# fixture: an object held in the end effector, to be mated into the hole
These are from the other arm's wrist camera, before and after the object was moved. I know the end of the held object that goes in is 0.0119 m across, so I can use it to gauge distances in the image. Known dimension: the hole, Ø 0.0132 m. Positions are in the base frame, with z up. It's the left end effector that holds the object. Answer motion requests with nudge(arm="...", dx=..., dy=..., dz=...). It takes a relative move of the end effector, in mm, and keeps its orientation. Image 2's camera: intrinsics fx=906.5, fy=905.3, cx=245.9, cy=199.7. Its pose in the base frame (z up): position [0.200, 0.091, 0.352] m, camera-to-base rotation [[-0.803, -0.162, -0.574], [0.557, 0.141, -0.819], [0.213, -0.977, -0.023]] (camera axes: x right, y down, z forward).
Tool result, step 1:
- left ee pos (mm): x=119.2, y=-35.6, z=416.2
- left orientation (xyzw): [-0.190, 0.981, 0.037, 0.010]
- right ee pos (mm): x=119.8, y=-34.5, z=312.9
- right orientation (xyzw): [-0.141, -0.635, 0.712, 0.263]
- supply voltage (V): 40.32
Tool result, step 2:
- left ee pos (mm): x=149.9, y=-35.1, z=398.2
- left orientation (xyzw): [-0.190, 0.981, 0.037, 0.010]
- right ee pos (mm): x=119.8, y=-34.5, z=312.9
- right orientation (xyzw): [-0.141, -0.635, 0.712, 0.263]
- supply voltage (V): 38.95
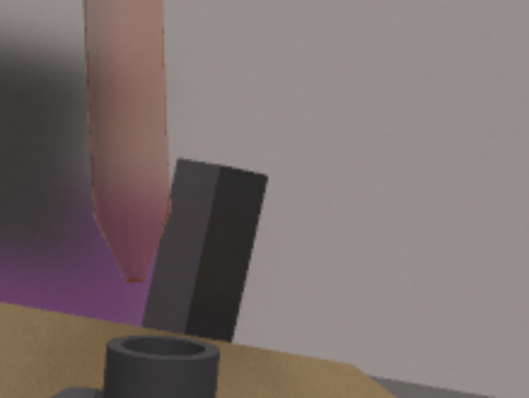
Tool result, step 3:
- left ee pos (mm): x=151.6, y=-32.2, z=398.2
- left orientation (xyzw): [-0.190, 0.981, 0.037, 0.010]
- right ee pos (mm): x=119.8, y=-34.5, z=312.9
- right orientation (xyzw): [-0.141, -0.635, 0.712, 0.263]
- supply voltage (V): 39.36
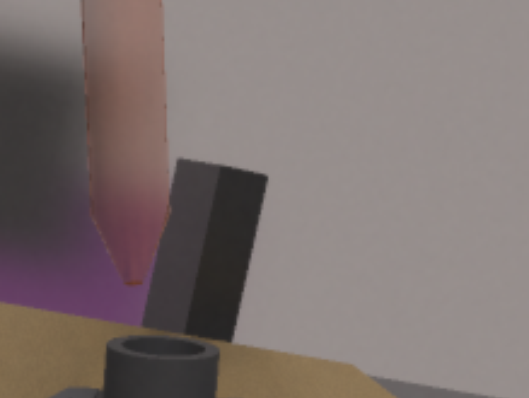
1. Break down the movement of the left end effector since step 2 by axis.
x=1.7, y=2.9, z=0.0

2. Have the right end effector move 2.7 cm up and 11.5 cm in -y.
nudge(arm="right", dx=0.0, dy=-115.0, dz=27.0)
